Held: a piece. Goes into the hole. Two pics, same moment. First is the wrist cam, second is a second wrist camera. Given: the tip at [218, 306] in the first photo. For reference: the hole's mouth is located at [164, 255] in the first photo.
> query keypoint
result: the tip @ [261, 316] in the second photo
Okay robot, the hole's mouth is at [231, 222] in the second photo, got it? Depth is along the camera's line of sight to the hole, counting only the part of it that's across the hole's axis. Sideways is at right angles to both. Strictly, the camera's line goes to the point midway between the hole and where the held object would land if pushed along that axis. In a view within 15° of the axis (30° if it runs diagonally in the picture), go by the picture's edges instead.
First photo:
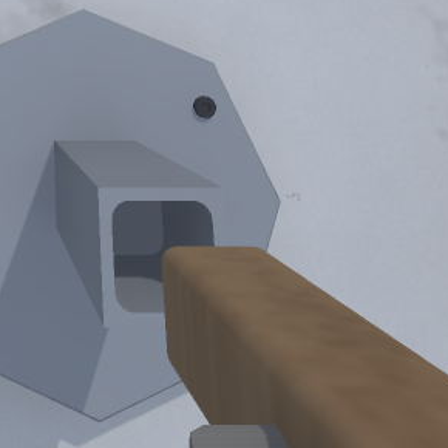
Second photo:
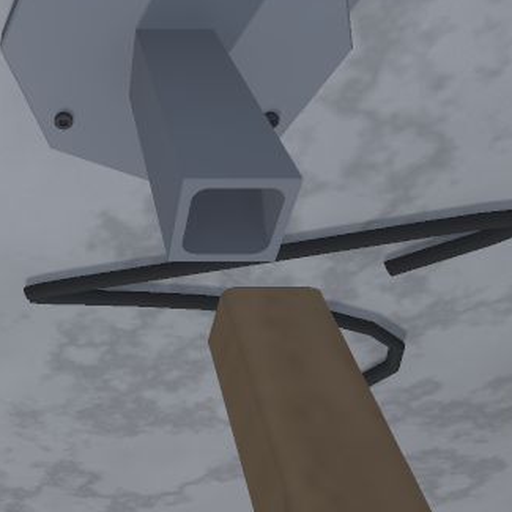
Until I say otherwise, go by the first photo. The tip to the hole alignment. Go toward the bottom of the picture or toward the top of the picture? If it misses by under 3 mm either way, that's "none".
none
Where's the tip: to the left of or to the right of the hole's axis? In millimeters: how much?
1 mm right
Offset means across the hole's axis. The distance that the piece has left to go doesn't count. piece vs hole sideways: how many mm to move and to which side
1 mm, left
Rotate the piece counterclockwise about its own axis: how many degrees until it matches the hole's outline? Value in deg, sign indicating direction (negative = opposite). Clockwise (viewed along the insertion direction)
0
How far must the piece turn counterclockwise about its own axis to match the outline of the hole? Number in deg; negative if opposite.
0
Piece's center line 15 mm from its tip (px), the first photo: [287, 377]
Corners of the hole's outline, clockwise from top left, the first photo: [110, 200], [210, 200], [219, 313], [115, 313]
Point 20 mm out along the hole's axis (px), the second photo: [282, 353]
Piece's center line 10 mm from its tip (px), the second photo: [293, 401]
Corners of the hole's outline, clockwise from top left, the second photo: [193, 188], [288, 188], [266, 254], [180, 254]
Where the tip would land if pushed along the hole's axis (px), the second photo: [224, 220]
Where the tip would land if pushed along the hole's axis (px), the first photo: [172, 259]
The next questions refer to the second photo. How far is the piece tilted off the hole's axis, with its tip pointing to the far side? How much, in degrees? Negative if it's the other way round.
0
